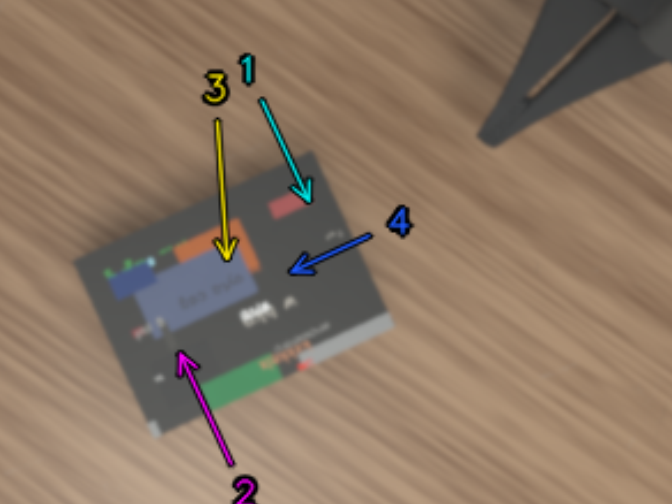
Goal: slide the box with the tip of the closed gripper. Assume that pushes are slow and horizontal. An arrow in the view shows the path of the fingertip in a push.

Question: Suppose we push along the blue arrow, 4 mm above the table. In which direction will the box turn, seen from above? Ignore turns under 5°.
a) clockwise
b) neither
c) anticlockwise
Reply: b

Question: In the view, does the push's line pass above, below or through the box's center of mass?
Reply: Through it

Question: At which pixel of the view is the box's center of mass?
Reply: [230, 296]

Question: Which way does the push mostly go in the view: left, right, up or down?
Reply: left

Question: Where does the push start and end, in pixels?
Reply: From [369, 235] to [292, 271]
